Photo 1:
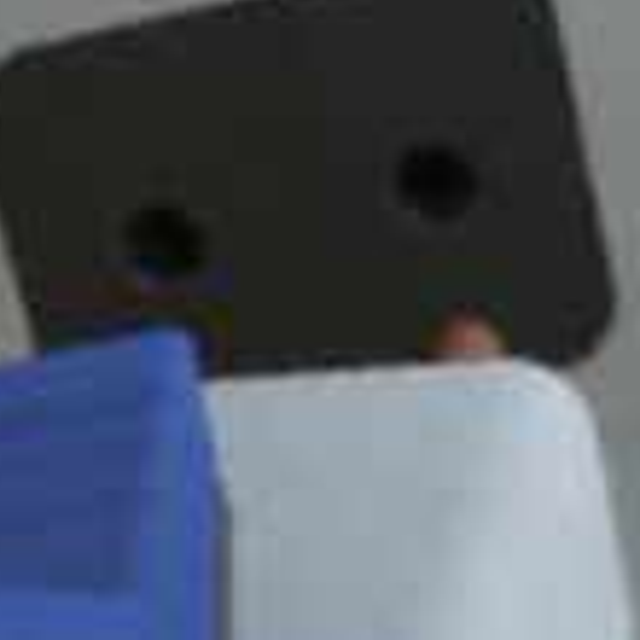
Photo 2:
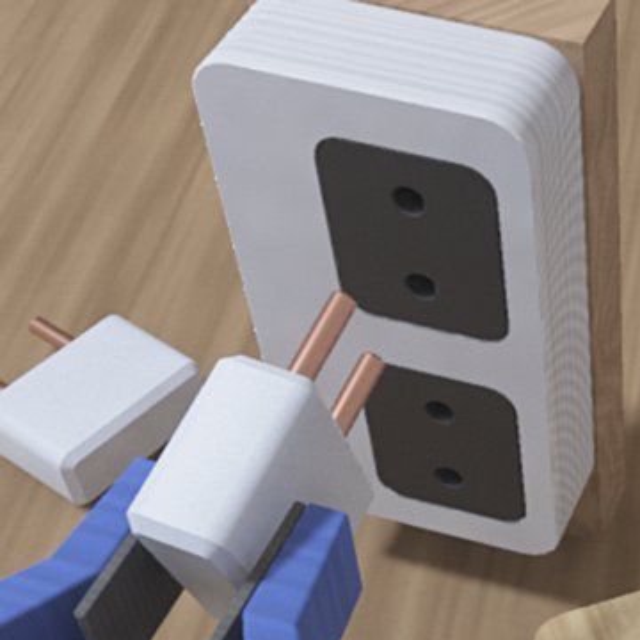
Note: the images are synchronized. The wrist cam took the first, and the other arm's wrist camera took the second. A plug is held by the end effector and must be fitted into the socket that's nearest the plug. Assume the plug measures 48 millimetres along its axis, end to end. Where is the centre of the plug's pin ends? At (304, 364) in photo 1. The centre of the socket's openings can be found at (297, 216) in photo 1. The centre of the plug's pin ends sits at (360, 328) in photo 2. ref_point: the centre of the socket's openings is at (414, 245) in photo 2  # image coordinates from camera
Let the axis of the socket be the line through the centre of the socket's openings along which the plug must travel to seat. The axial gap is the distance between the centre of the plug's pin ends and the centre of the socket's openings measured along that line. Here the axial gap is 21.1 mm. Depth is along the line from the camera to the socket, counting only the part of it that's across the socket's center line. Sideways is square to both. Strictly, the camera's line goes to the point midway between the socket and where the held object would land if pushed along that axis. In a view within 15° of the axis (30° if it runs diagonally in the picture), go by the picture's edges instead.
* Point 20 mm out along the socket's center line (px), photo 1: (307, 357)
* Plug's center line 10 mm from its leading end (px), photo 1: (257, 447)
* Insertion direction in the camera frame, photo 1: [0.00, -0.25, 0.97]
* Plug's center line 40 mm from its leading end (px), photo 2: (237, 545)
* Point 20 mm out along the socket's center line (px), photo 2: (364, 323)
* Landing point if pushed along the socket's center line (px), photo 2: (414, 246)
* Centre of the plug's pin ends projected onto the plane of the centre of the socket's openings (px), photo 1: (293, 214)

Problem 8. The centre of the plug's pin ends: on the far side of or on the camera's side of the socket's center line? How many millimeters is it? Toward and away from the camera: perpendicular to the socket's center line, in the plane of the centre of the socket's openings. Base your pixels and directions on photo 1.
Camera's side, 0.1 mm

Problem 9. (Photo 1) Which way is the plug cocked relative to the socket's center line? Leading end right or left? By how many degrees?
Right, 16.3°

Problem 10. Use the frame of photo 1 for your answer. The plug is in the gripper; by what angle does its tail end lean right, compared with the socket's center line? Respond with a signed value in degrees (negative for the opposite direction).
-16.3

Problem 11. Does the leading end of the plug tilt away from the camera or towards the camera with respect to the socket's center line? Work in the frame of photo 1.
Away

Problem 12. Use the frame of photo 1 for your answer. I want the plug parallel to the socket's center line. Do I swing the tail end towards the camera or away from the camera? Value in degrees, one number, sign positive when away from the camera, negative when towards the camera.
2.8

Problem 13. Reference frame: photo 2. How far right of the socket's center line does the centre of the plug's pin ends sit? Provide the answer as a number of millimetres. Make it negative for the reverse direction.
0.0

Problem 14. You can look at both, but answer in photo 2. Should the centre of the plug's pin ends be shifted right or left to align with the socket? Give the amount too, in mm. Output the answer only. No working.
0.0 mm
